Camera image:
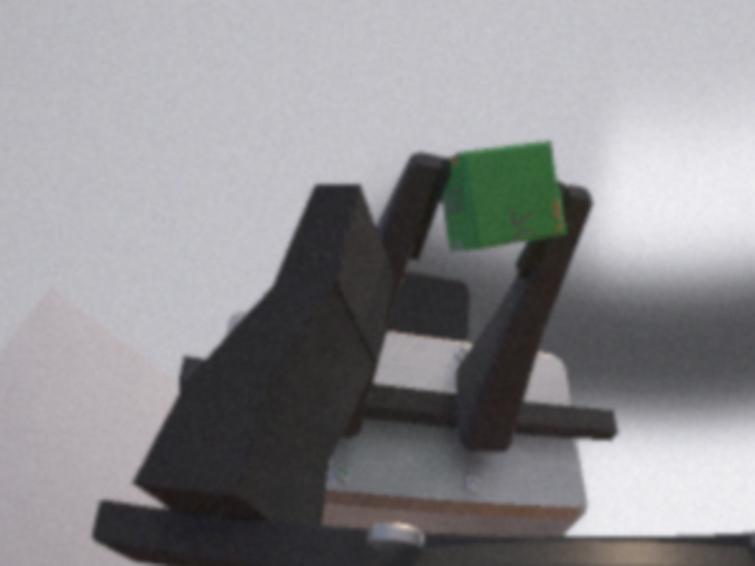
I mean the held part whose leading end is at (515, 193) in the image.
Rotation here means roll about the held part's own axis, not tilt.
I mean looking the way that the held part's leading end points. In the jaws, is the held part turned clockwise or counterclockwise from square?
Clockwise
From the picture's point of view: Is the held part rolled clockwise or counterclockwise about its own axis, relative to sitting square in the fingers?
Counterclockwise
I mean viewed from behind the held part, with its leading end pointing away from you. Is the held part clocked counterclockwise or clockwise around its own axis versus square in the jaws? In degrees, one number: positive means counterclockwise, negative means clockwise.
-20
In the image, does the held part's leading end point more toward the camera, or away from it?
Toward
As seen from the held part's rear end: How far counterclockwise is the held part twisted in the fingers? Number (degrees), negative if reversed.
-20
